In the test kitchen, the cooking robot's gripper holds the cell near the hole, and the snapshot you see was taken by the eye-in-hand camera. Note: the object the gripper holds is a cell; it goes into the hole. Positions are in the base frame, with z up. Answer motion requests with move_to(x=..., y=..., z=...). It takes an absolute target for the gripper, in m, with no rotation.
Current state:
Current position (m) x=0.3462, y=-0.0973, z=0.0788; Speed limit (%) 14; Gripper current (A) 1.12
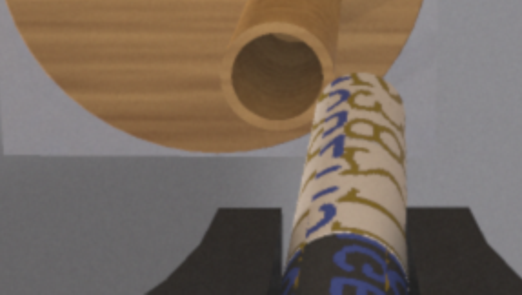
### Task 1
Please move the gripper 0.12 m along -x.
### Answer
move_to(x=0.2262, y=-0.0973, z=0.0788)
